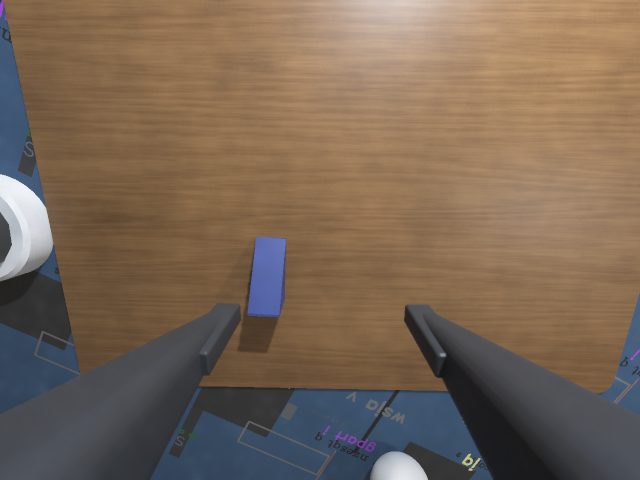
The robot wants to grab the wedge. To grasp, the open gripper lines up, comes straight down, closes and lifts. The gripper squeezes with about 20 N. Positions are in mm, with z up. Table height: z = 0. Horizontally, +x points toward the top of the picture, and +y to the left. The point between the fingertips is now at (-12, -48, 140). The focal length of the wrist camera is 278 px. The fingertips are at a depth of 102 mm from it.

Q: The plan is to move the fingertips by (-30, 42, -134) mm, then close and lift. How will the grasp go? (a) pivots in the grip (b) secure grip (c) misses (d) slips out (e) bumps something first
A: b

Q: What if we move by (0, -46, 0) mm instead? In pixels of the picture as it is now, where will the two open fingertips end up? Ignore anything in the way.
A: (366, 312) and (530, 313)

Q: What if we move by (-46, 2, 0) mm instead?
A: (243, 416) and (391, 418)

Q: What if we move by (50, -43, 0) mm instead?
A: (363, 171) and (549, 172)

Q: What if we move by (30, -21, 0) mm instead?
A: (296, 233) and (471, 233)
